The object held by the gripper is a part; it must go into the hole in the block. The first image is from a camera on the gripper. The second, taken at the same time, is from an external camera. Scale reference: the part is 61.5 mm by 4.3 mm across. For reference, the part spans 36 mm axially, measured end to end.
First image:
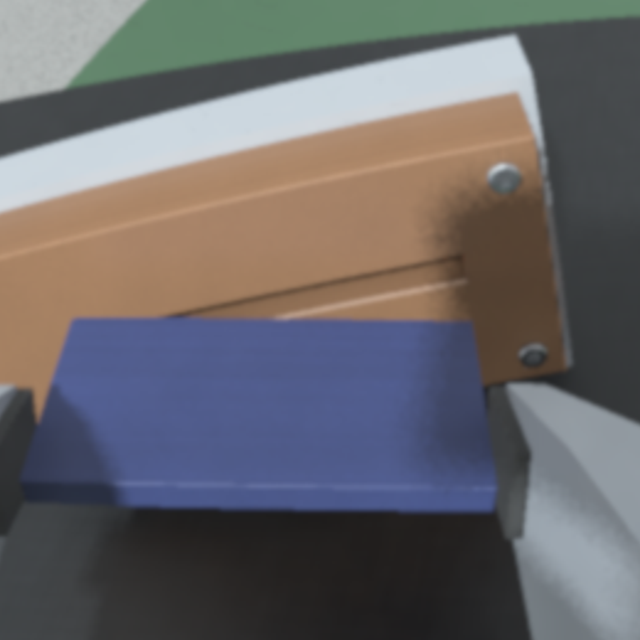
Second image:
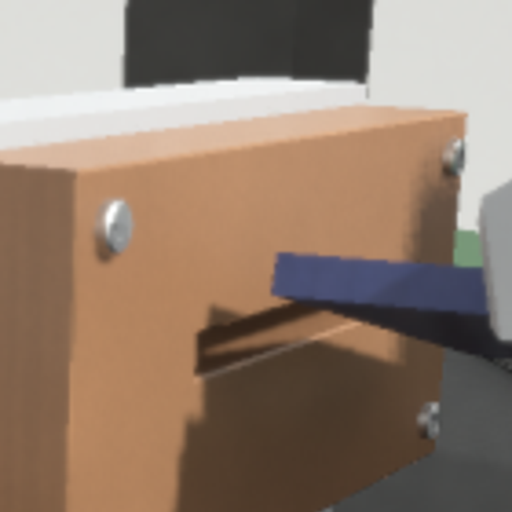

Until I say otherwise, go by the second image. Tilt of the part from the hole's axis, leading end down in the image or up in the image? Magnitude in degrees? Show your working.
Leading end at (383, 309)
10 mm back along its center line: (467, 317)
If it were straight, that would be at (467, 319)
The difference has a component of 2.0 px up in the image
At about 9.13 px/mm, that's 2.0 / 9.13 = 0.2 mm
Its rear end leans asin(0.2 / 10) = 1° that way, so its leading end points down in the image
=> 1° down
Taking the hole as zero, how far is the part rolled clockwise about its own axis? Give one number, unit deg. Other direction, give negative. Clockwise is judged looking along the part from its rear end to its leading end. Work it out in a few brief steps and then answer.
Across its leading end, its midline runs from (380, 328) to (386, 290)
Matched to the hole, that would run from (382, 328) to (384, 290)
So it's rolled about 14° clockwise
=> +14
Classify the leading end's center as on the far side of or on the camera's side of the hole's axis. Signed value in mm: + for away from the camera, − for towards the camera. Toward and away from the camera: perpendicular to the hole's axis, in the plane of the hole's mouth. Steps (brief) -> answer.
The second image: leading end at (383, 309), hole at (317, 316)
The first image: leading end at (270, 329), hole at (274, 306)
Let g be the gap along the axis, d the offset away from the second image's camera, and s the offset downward in the second image
s ≈ -1.6 mm
In the second image it looks 7.3 mm out along the axis: 0.92 g + 0.39 d = 7.3
In the first image it looks -0.4 mm across the axis (right is positive): 0.99 d + 0.14 s = -0.4
Solving: g = 8.0 mm, d = -0.2 mm
=> -0.2
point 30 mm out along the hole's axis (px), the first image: (266, 436)
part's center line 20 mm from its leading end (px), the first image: (262, 415)
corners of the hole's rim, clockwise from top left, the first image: (90, 334), (462, 256), (467, 280), (101, 355)
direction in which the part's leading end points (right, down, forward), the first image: [0.02, -0.66, 0.75]
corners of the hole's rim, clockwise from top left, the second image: (198, 334), (416, 265), (413, 302), (195, 379)
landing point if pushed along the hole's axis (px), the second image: (319, 302)
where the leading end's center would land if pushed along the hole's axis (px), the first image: (272, 298)
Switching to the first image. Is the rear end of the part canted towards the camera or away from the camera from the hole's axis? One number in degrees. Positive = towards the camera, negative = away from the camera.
+1
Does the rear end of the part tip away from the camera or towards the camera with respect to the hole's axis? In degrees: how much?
1° towards
